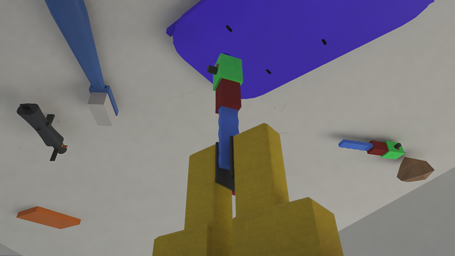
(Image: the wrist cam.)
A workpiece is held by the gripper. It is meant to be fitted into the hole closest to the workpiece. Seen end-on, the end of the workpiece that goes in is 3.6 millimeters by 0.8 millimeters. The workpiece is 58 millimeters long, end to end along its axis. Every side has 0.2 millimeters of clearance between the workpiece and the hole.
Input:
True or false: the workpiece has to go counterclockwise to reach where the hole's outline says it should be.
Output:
False.
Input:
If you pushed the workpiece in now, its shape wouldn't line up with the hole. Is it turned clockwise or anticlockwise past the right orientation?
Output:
It's turned anticlockwise past it.
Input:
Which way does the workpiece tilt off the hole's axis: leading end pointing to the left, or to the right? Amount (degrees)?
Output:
0°
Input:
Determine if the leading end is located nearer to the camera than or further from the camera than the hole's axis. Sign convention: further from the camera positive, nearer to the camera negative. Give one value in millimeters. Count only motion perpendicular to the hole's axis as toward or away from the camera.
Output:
5.5
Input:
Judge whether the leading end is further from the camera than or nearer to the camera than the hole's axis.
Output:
further
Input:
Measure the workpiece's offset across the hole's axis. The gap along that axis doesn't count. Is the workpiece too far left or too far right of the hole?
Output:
left
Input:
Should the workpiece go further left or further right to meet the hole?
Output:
right
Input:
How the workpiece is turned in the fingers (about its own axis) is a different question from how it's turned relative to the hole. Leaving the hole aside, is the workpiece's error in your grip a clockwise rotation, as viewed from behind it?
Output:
No
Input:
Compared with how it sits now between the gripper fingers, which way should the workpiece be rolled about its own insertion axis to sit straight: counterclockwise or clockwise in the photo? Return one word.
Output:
clockwise
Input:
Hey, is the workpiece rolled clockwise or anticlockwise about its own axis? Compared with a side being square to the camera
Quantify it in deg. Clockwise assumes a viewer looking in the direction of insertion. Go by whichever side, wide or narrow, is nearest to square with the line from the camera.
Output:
Can't tell exactly from this view: probably between 31° clockwise and 5° anticlockwise. A closer look or another angle would help.
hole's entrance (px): [229, 28]
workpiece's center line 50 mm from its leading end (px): [229, 147]
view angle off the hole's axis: 36°
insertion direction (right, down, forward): [-0.01, -0.82, 0.58]
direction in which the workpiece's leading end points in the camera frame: [-0.01, -0.82, 0.58]
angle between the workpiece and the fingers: 0°
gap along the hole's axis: 11.1 mm
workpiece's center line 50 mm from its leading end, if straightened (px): [229, 147]
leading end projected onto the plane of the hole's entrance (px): [226, 38]
